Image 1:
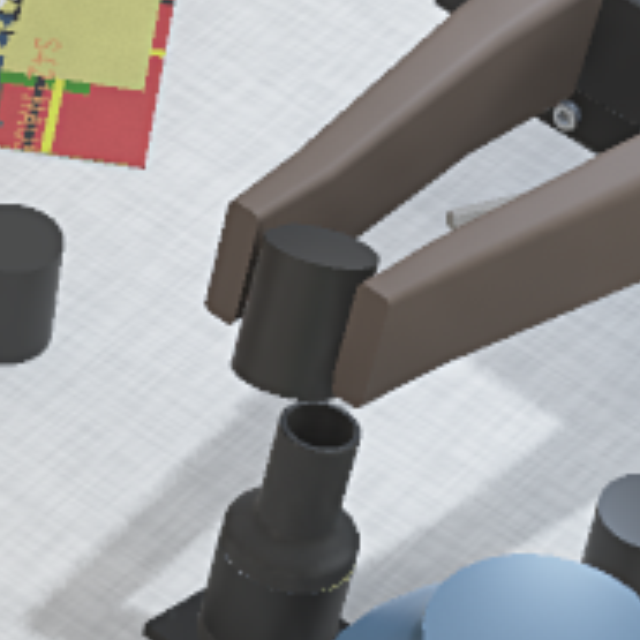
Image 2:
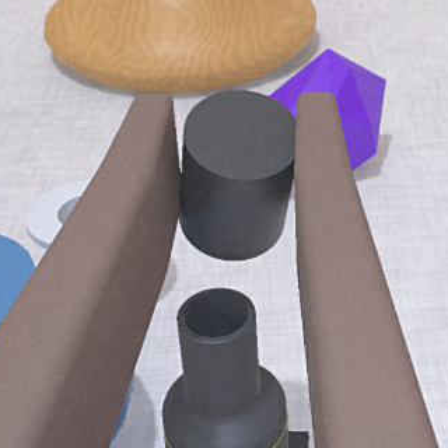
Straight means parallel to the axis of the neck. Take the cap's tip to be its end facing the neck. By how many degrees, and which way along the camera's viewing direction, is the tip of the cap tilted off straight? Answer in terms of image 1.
18° toward the camera
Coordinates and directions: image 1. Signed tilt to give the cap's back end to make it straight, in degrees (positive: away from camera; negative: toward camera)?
-18°
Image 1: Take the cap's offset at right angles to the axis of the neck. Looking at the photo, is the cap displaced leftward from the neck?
Yes
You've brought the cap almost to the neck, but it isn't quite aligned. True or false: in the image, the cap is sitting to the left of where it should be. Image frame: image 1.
True
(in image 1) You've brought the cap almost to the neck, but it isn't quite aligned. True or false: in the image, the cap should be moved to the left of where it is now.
False
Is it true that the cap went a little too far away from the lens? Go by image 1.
No
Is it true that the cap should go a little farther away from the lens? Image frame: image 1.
Yes
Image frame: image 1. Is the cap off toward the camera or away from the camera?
toward the camera
